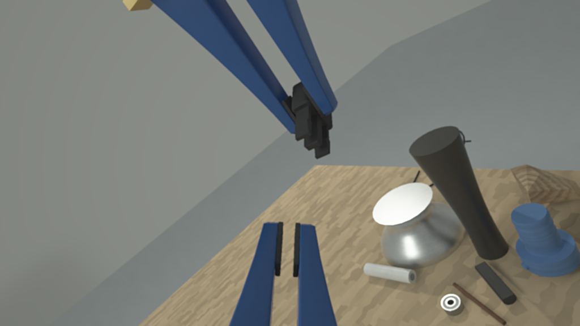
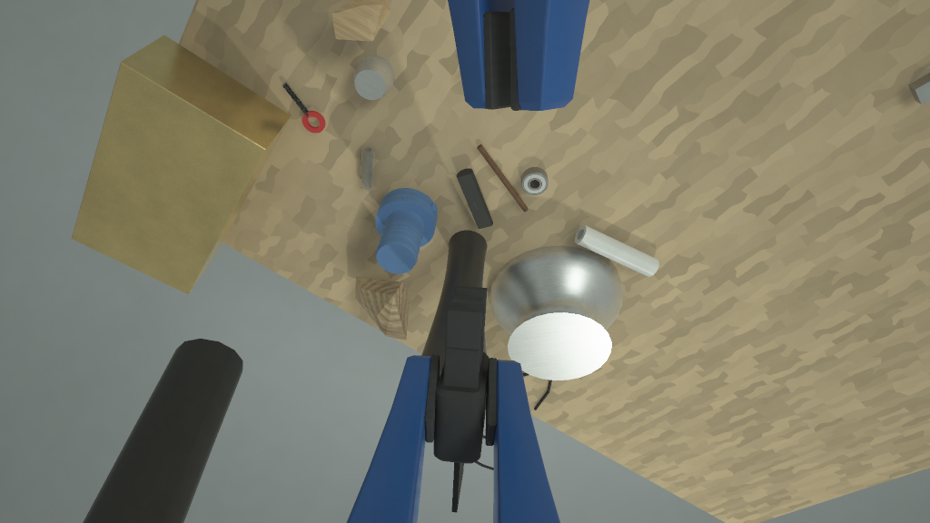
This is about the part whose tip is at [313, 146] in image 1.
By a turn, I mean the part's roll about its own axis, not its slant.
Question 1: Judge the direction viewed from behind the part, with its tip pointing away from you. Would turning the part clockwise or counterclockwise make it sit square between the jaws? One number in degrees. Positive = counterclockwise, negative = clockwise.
-4
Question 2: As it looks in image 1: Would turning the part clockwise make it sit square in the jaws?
no
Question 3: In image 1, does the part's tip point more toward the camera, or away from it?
toward
